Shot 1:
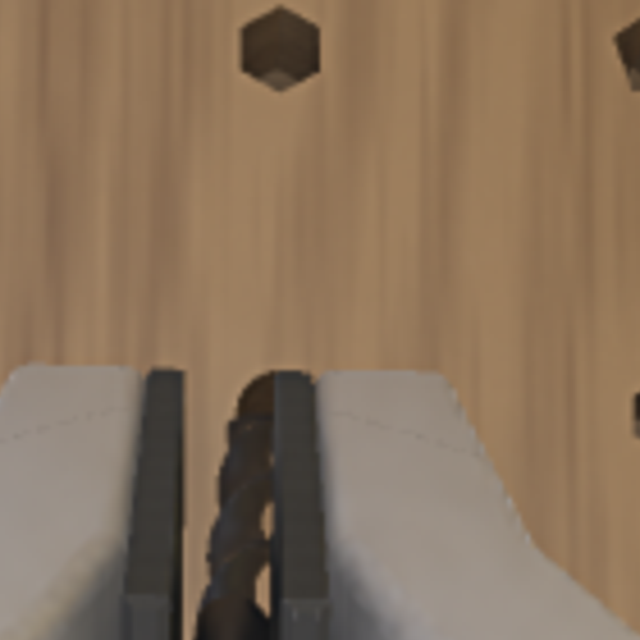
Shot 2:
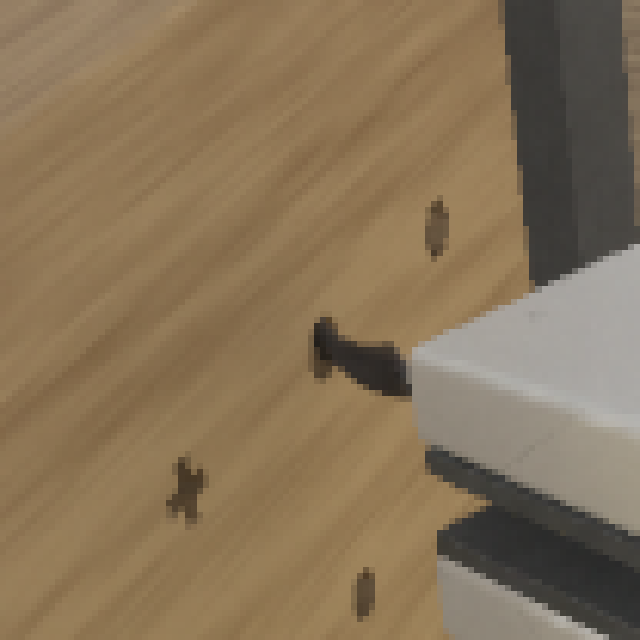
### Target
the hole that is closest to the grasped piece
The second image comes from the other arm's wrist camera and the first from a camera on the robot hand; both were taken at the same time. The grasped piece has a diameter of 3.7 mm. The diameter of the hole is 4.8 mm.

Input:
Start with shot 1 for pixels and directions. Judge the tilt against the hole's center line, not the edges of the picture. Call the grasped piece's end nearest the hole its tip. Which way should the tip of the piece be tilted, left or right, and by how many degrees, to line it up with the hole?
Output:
Left, 3.1 degrees

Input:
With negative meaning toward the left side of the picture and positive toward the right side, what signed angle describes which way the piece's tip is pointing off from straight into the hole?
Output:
+3.1°

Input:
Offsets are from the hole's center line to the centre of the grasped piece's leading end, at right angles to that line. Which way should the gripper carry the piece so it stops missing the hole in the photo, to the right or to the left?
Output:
It should carry it to the right.

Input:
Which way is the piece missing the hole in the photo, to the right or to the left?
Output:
It's missing it to the left.

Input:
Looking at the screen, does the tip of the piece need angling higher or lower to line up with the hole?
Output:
Lower

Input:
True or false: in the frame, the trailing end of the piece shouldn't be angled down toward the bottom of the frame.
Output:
True

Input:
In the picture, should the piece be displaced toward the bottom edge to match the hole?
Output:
No

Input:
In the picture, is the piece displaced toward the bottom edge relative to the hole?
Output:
Yes

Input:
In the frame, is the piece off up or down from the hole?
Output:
down
